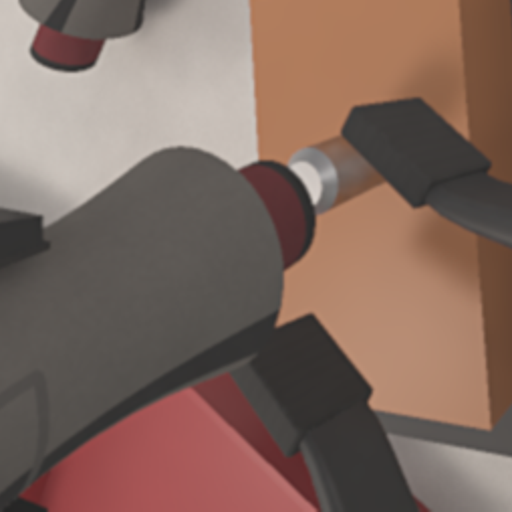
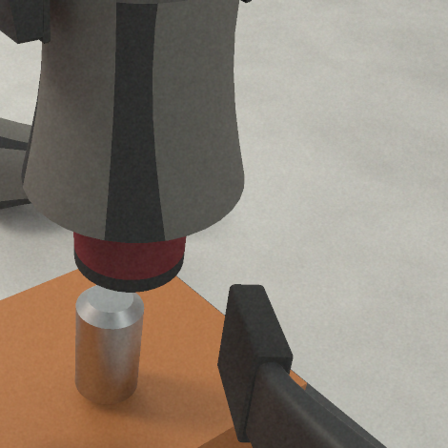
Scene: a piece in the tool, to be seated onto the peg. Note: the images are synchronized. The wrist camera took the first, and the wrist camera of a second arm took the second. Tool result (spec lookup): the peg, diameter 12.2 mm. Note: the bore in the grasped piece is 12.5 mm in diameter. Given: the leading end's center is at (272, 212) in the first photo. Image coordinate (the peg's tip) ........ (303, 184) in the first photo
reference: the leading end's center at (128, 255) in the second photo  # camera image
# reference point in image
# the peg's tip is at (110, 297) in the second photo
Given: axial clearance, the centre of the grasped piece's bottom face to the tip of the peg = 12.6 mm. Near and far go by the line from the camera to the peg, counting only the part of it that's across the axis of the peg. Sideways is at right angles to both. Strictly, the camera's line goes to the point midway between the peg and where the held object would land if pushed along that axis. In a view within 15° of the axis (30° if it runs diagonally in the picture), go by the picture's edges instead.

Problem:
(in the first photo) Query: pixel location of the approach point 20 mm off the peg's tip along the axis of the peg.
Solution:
(213, 223)
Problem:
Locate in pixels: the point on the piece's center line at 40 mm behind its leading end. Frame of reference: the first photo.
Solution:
(26, 354)
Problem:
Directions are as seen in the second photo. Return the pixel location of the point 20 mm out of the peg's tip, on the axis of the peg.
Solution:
(115, 201)
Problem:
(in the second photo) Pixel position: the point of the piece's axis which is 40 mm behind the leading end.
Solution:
(138, 11)
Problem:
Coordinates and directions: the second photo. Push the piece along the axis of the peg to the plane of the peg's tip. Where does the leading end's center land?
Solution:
(124, 314)
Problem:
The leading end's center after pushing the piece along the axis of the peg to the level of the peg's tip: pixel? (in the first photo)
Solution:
(325, 188)
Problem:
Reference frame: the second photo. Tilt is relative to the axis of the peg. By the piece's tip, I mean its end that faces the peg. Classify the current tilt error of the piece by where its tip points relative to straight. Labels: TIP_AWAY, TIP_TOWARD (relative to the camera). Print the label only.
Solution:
TIP_AWAY
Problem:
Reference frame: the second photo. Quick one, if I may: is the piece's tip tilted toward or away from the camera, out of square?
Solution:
Away
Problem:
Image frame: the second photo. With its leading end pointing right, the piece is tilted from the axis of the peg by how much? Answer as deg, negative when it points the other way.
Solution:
+1
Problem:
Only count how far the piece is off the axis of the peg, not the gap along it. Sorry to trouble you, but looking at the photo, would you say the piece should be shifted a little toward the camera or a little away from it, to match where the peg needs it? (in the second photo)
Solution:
away
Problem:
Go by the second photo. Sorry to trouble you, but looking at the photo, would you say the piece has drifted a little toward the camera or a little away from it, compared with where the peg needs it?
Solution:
toward
